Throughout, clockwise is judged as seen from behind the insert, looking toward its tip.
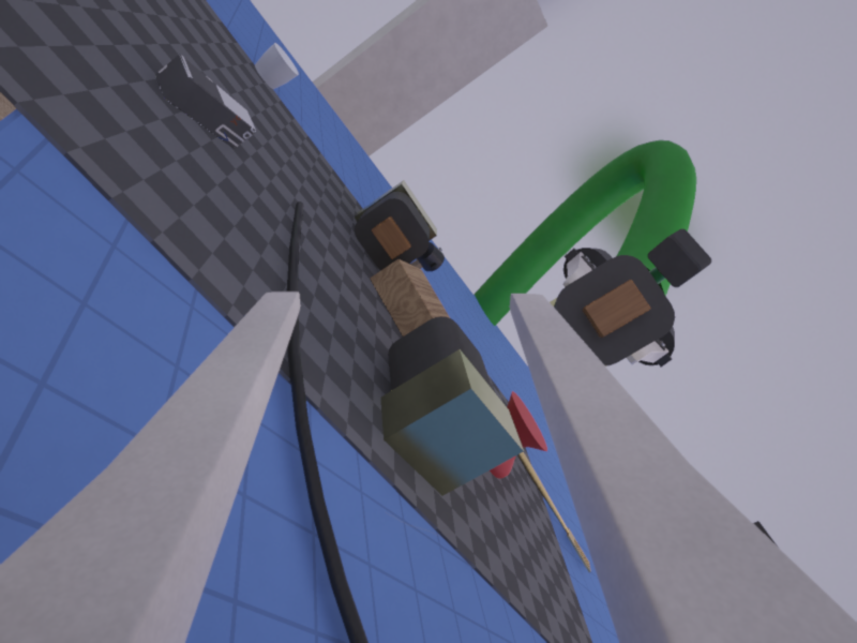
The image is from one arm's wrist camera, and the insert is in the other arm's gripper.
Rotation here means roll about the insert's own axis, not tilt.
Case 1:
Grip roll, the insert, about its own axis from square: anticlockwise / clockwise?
Anticlockwise
